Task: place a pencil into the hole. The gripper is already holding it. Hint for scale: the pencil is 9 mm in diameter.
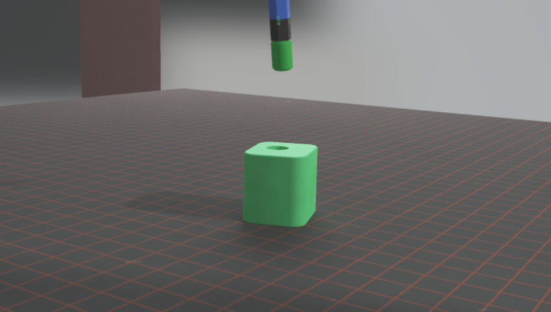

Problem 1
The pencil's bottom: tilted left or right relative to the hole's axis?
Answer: Right

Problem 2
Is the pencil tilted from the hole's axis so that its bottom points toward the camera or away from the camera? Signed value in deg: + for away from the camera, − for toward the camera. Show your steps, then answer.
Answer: If it were straight, the pencil would be seen about 86° from end-on
It's seen about 78° from end-on
Its rear end leans 86 - 78 = 8° toward the camera, so its bottom points away from the camera
Final answer: 8
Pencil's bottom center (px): [282, 69]
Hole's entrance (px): [277, 147]
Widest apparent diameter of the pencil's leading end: 16 px
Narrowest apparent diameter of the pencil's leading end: 3 px
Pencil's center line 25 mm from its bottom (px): [279, 10]
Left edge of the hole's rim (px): [265, 147]
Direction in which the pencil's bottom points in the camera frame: [0.06, 0.94, 0.32]
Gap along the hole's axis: 34.3 mm
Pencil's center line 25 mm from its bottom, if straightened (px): [284, 9]
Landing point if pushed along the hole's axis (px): [280, 148]
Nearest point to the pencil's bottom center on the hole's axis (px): [279, 69]
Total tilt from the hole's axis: 9°
